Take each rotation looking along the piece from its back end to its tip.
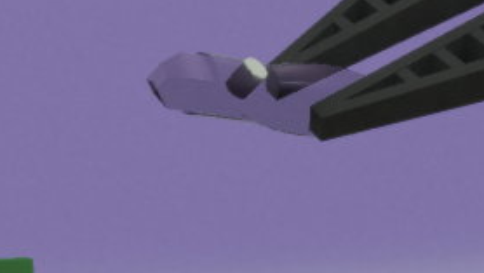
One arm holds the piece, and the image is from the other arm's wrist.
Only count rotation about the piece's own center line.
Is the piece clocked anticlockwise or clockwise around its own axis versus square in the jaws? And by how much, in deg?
anticlockwise, 16°
